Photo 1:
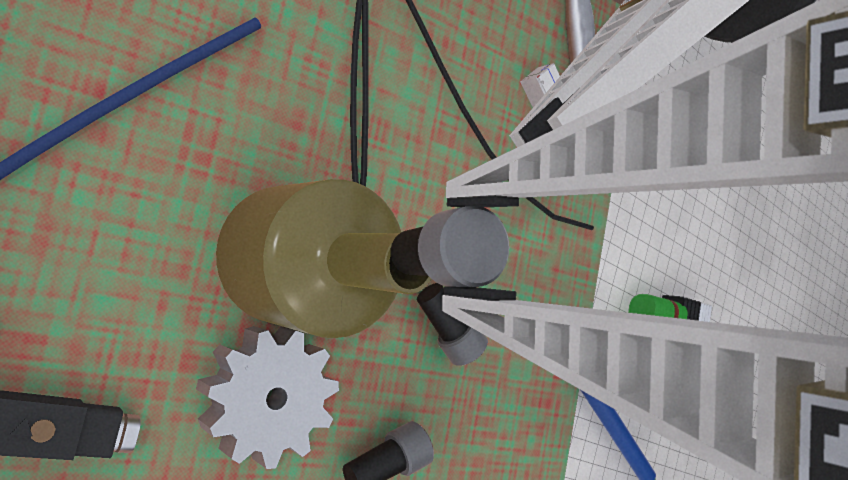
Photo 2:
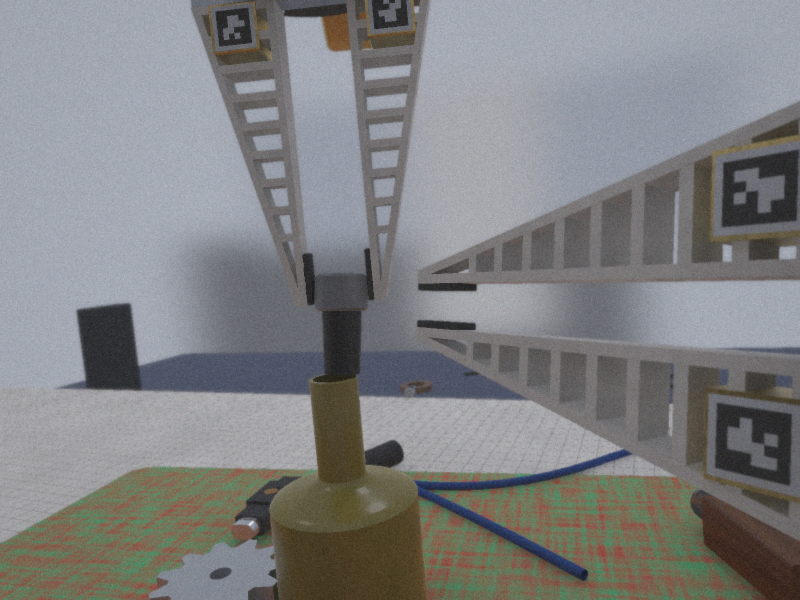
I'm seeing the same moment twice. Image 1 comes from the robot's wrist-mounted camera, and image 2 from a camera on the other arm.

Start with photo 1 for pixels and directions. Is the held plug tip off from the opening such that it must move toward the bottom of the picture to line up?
Yes
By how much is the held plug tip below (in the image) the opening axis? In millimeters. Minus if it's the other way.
-3
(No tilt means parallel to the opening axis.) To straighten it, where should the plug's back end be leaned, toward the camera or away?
It should be leaned away from the camera.
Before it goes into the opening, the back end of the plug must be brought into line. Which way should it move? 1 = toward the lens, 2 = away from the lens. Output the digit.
2
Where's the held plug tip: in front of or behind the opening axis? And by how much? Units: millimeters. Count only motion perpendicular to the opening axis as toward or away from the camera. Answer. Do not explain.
1 mm in front
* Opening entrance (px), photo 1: [410, 263]
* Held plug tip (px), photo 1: [410, 252]
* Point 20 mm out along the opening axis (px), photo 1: [450, 266]
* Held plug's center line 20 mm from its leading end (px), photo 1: [443, 249]
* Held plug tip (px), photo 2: [342, 373]
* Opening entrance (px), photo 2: [333, 377]
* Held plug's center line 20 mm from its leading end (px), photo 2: [341, 321]
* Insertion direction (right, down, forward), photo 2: [0.08, 0.99, 0.08]
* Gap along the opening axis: 1 mm
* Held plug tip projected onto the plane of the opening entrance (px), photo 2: [342, 376]
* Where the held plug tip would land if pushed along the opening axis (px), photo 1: [408, 252]
